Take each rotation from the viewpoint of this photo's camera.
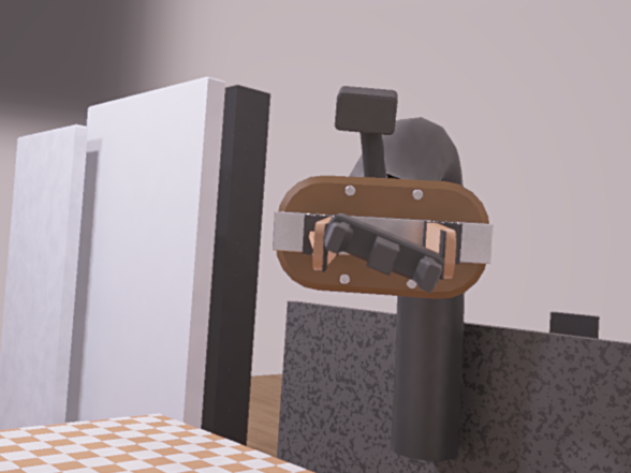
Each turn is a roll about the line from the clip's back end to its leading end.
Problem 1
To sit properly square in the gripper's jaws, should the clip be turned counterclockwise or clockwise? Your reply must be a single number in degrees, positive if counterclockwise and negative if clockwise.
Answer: 19
